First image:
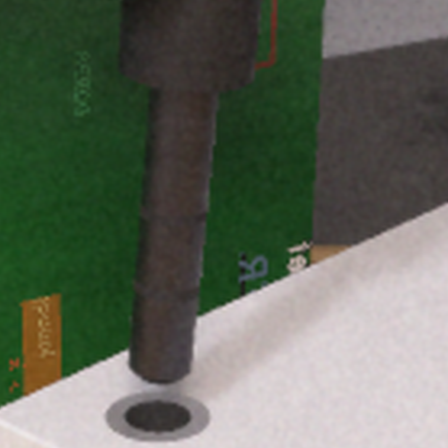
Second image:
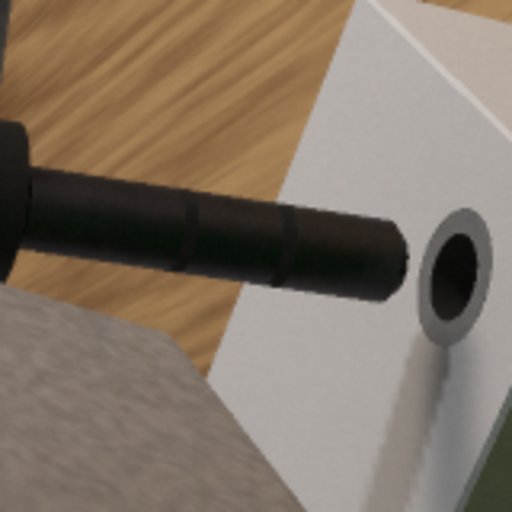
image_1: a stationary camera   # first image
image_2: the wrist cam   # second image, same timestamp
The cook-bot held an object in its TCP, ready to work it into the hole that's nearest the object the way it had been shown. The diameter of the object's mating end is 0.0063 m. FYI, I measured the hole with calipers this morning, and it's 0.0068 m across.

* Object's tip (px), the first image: [159, 375]
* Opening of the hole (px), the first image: [157, 416]
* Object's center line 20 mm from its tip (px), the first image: [176, 178]
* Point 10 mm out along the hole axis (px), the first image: [158, 325]
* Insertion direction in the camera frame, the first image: [0.00, 0.80, 0.60]
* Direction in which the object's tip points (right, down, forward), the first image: [-0.07, 0.83, 0.56]
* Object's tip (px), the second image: [395, 263]
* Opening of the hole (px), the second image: [453, 277]
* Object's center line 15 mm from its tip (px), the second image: [202, 234]
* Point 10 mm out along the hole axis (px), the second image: [330, 248]
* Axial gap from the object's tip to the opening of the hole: 4.7 mm
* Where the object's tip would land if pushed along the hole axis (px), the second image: [453, 276]
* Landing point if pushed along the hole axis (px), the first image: [158, 417]
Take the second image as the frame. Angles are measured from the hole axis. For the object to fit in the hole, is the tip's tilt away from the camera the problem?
No
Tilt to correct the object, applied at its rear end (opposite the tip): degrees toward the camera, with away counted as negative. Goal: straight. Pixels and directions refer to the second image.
3°
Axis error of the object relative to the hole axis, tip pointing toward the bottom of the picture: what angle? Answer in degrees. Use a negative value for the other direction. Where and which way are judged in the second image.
-4
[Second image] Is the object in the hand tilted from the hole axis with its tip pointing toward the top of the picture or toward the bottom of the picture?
Up
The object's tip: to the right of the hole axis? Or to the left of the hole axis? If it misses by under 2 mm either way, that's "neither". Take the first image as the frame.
neither
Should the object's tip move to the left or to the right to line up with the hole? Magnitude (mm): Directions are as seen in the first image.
0.1 mm left
